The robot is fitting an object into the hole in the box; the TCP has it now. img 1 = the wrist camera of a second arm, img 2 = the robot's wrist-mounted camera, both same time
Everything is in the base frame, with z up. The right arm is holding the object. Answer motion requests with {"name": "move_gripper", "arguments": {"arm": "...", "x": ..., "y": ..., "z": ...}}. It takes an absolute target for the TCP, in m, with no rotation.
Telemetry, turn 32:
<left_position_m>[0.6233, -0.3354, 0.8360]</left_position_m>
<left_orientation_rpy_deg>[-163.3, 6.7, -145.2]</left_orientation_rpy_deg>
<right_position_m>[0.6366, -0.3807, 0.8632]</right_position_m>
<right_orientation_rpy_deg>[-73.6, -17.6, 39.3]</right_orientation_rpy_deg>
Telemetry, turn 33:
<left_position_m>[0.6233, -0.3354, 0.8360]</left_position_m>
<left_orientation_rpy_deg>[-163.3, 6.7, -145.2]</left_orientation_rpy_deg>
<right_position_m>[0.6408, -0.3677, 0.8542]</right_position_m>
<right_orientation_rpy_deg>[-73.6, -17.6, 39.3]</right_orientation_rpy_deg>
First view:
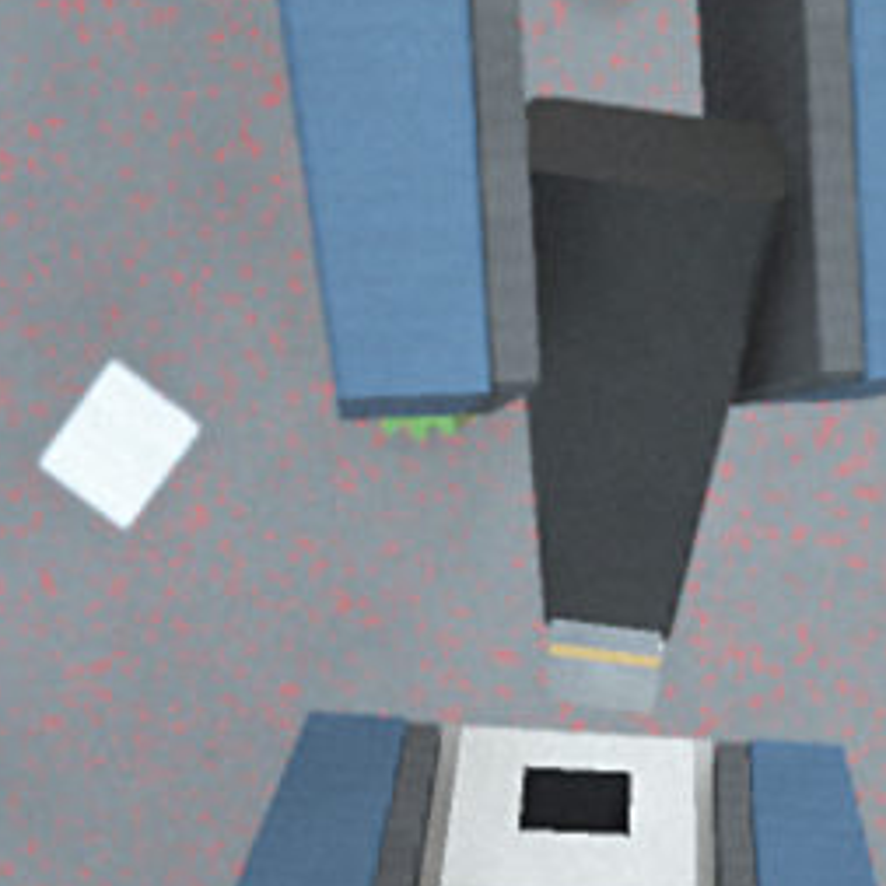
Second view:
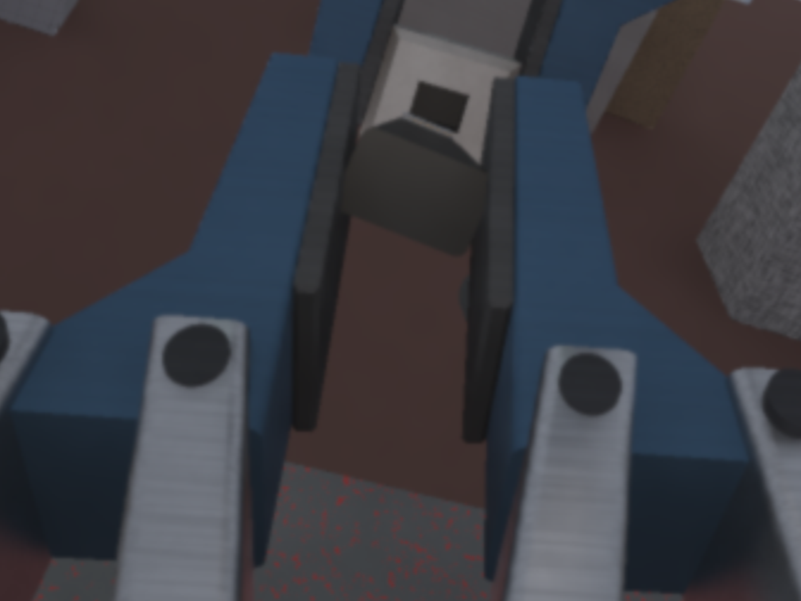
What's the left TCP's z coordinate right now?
0.8360 m
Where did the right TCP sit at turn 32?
[0.6366, -0.3807, 0.8632]
